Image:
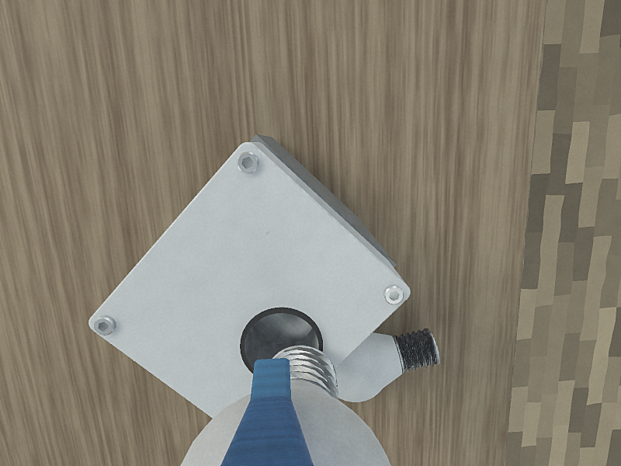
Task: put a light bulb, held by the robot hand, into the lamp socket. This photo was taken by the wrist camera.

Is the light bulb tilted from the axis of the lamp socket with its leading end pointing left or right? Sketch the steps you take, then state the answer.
Leading end at (301, 377)
10 mm back along its center line: (299, 392)
If it were straight, that would be at (301, 395)
The difference has a component of 2.2 px left
At about 3.05 px/mm, that's 2.2 / 3.05 = 0.7 mm
Its back end leans asin(0.7 / 10) = 4° that way, so its leading end points right
Answer: Right
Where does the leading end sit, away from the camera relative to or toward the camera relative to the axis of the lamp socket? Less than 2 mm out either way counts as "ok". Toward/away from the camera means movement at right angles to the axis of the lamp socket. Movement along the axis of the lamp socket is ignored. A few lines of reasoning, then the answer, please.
Leading end at (301, 377), lamp socket at (281, 347)
Gap along the axis ≈ 4.3 mm
Pushed straight in, it lands at (300, 370)
Its miss has a component of 23.1 px away from the camera
Scale that way ≈ 2.5 px/mm
Offset = 23.1 / 2.5 = 9.2 mm
Answer: Away
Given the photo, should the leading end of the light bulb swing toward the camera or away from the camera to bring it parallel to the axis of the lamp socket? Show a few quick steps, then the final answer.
If it were straight, the light bulb would be seen about 33° from end-on
It's seen about 28° from end-on
Its back end leans 33 - 28 = 5° toward the camera, so its leading end points away from the camera
Answer: Toward
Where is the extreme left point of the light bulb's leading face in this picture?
(267, 376)
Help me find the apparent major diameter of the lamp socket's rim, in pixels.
74 px
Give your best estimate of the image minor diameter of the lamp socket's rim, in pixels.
66 px
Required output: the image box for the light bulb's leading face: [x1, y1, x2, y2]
[267, 346, 334, 408]
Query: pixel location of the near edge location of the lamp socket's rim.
(282, 313)
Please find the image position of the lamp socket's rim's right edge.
(318, 347)
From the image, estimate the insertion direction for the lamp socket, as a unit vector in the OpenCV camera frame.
[-0.03, -0.24, 0.97]
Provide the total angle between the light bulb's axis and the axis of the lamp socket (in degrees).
7 degrees
